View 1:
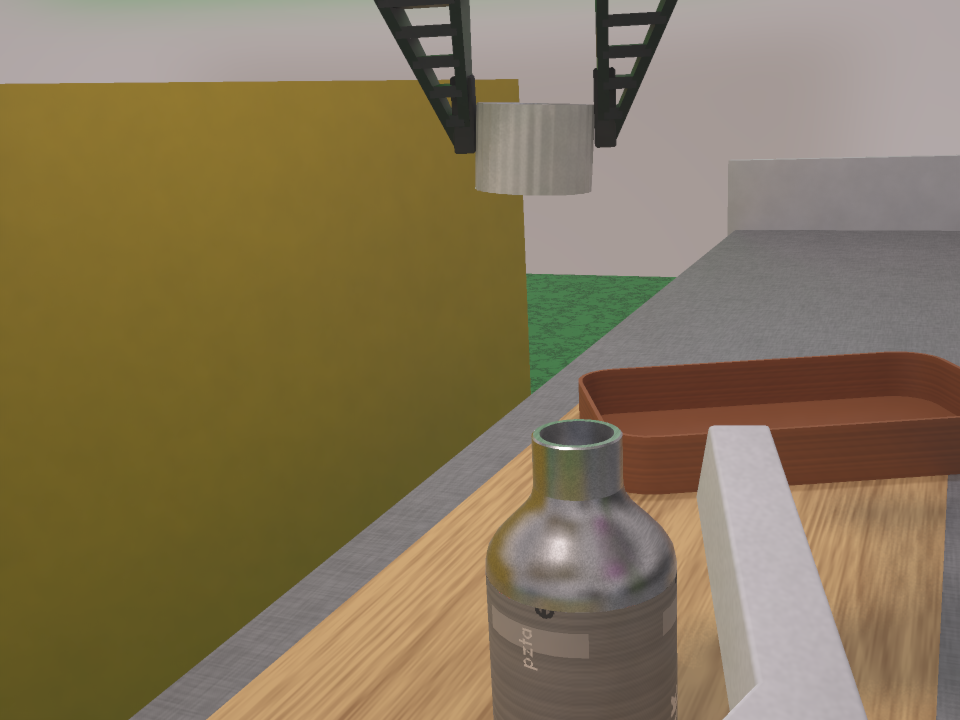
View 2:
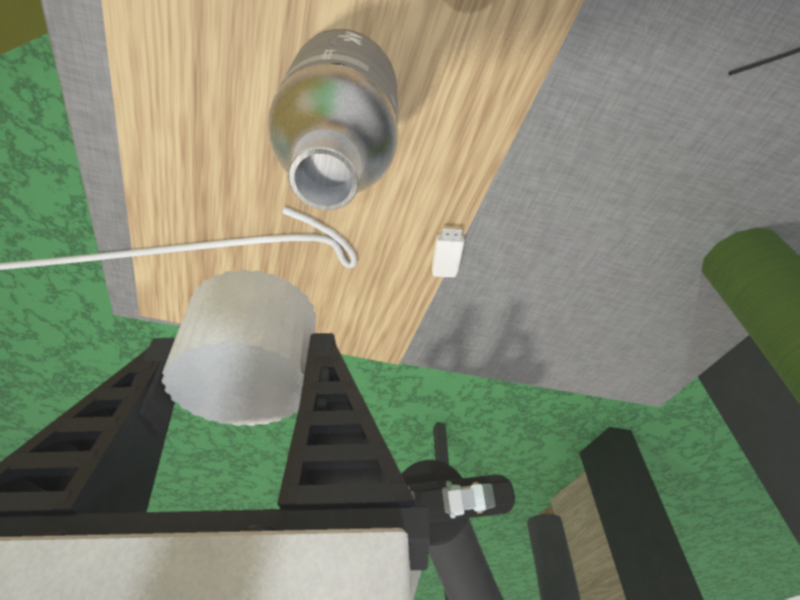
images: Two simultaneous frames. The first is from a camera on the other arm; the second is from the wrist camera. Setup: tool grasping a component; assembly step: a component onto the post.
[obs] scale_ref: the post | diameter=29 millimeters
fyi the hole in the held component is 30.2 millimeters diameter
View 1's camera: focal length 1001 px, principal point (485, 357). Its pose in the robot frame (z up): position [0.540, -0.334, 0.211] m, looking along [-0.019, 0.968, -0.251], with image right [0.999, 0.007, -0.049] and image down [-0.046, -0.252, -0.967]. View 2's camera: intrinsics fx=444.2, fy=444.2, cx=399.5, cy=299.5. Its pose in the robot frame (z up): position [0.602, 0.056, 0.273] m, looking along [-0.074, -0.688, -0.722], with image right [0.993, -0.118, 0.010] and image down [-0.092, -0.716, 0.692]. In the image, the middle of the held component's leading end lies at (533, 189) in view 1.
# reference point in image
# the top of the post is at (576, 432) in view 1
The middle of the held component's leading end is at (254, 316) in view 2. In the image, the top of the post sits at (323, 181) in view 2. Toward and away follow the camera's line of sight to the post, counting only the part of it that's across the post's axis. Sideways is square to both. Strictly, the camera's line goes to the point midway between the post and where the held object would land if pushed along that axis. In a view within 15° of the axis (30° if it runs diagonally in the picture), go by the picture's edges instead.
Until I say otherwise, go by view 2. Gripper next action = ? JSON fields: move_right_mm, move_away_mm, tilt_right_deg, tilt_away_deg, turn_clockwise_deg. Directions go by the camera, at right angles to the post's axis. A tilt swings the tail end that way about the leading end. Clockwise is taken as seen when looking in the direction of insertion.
{"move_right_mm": 10.1, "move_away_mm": -4.2, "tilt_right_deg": -4, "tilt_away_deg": 1, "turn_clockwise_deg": 0}
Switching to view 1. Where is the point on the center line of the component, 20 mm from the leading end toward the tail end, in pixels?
(535, 121)
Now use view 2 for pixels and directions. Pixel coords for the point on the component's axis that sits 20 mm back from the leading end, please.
(242, 372)
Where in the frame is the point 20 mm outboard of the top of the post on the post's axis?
(317, 207)
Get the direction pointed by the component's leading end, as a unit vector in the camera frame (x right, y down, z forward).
[-0.08, -0.69, 0.72]
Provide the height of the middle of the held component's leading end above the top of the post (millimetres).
77.1 mm
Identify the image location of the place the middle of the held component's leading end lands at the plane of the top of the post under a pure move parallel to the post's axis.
(297, 181)
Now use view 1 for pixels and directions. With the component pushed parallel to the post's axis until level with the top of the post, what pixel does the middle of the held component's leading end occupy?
(542, 433)
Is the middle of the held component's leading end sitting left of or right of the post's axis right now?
Left
